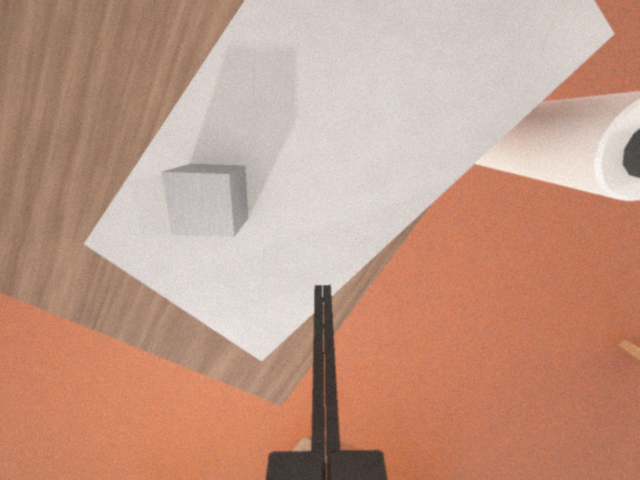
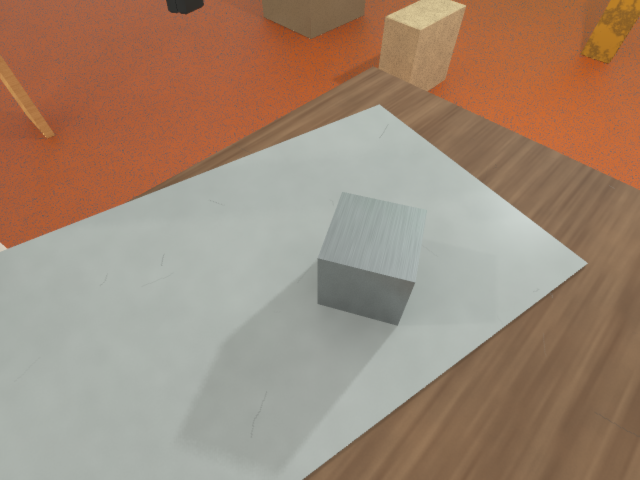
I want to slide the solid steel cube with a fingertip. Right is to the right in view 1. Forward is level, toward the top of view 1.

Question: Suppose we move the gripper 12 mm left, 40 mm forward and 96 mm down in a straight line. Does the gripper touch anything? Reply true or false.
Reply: false
